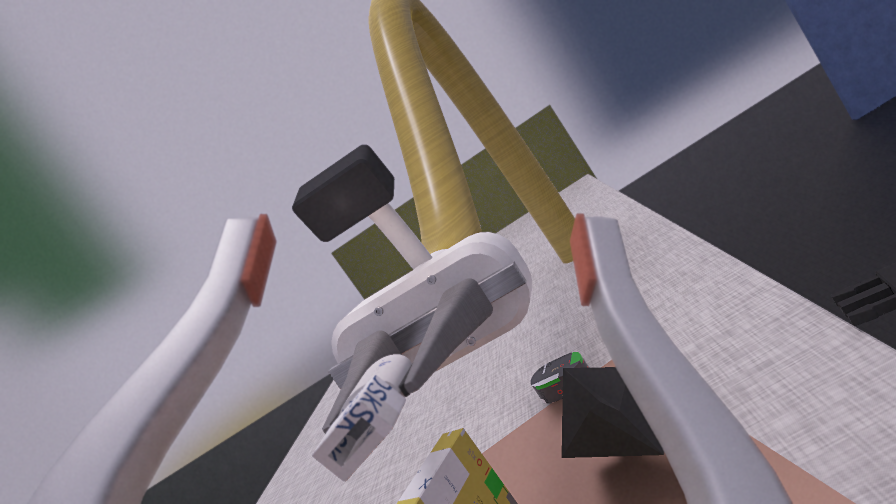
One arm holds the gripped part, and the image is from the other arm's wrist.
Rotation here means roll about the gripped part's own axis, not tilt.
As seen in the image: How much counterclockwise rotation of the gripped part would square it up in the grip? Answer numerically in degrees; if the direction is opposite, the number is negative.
-18
